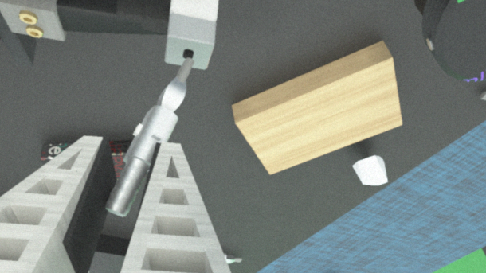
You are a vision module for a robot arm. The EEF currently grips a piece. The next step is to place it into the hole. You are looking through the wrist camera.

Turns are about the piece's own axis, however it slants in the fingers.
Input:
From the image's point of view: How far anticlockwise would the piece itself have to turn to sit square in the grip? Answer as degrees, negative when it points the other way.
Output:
+24

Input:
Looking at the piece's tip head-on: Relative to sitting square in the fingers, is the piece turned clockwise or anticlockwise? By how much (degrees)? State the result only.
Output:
24° anticlockwise

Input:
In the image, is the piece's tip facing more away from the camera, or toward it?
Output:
Away
